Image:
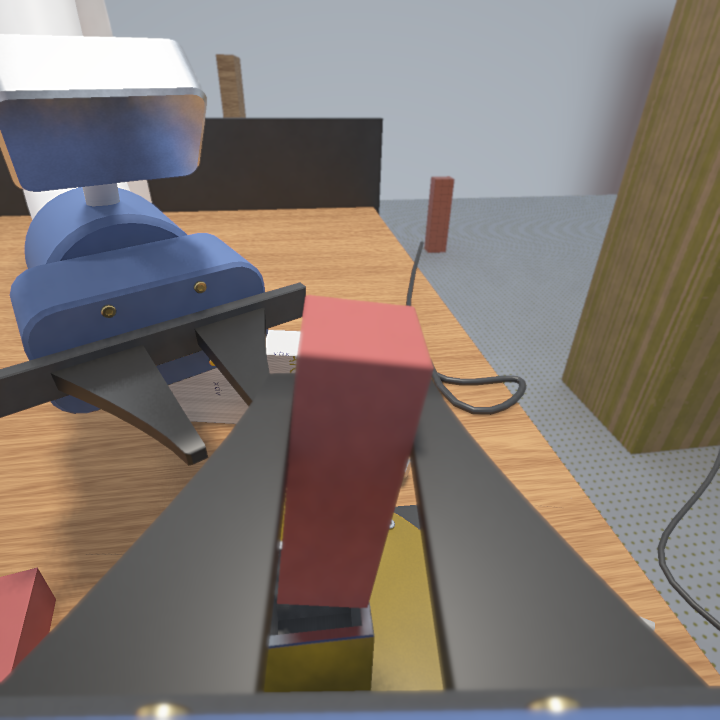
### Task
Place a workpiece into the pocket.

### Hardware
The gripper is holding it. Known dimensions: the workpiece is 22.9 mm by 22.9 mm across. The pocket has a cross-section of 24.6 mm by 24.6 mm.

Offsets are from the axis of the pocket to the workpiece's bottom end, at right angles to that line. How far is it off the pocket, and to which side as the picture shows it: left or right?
3.5 mm to the right
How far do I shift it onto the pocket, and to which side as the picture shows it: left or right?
3.5 mm to the left
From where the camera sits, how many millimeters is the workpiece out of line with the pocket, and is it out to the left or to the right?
3.5 mm, to the right
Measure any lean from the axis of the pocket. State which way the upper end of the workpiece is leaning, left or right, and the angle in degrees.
Right, 6.9 degrees
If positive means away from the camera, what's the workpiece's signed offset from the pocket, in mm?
+2.6 mm
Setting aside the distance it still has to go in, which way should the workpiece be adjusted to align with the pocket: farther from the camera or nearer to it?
Nearer
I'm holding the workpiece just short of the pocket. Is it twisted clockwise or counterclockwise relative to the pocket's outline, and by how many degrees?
Clockwise, 5.0 degrees.
